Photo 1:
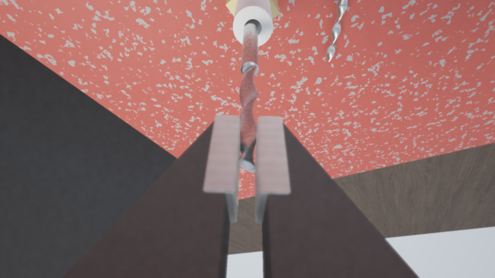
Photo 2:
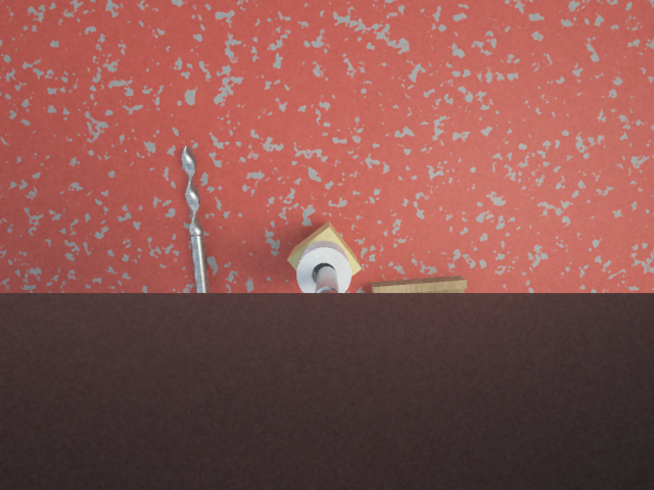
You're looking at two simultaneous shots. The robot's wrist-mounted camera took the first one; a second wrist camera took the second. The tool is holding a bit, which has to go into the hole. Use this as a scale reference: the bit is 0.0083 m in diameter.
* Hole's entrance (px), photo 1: (252,28)
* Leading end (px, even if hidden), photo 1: (250,30)
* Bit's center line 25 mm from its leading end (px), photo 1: (250,52)
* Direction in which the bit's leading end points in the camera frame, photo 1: [0.02, -0.77, 0.64]
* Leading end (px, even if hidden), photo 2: (326,275)
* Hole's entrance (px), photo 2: (324,274)
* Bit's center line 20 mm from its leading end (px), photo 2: (326,285)
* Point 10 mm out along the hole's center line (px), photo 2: (323,279)
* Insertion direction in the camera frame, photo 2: [0.00, -0.11, 0.99]
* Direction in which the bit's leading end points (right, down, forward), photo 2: [0.00, -0.11, 0.99]
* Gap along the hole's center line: 2.2 mm
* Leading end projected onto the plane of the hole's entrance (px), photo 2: (326,274)
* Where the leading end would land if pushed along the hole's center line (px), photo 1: (250,28)
